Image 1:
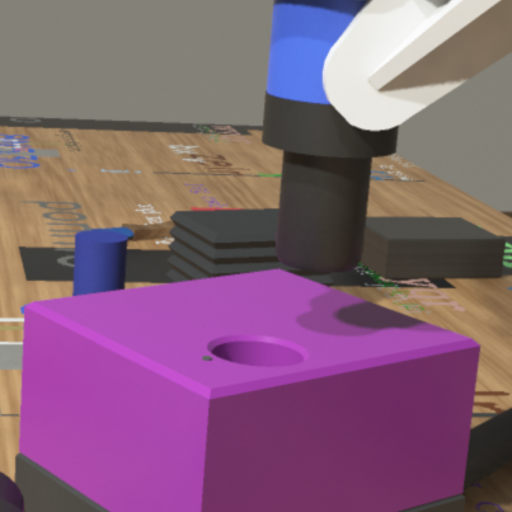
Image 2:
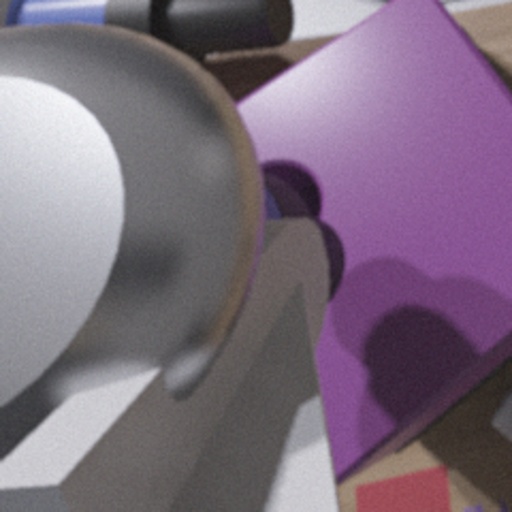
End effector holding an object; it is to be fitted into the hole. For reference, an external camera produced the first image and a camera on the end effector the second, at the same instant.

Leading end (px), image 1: (317, 262)
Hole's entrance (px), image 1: (258, 350)
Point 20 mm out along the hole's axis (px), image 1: (266, 253)
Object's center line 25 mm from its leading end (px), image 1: (328, 143)
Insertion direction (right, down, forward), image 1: [-0.06, 0.97, 0.24]
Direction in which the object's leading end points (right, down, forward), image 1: [-0.06, 0.97, 0.24]
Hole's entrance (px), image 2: (272, 210)
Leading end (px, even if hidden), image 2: (296, 269)
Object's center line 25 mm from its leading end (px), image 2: (219, 265)
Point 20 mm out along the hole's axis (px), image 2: (217, 199)
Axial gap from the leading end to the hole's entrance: 15.6 mm
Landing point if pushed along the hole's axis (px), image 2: (332, 271)
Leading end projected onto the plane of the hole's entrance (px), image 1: (311, 334)

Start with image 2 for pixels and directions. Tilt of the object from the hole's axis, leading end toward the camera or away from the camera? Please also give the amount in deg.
0°

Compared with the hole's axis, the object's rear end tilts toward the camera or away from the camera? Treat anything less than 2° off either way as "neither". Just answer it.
neither

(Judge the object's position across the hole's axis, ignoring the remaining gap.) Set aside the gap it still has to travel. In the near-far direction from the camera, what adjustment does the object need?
Move it farther from the camera.
